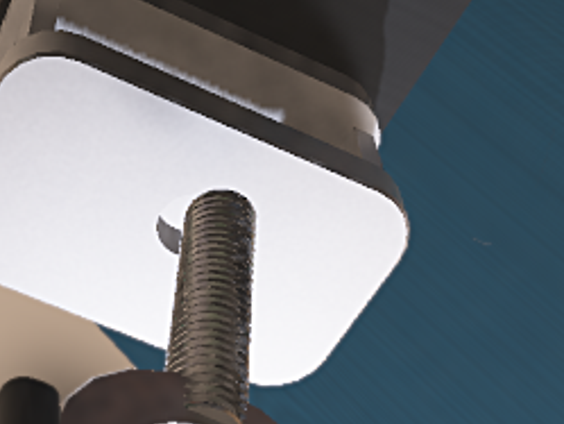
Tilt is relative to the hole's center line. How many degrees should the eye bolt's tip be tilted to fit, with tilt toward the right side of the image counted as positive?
-5.3°
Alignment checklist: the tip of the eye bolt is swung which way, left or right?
right
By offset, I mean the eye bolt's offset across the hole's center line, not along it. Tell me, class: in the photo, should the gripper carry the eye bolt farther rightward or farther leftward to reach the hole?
It should carry it farther leftward.
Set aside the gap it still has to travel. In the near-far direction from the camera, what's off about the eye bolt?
It's too near the camera.
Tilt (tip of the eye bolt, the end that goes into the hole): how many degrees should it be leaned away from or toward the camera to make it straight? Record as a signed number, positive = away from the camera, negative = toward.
2.4°
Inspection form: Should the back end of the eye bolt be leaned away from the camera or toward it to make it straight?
The back end should be leaned 2.4° toward the camera.
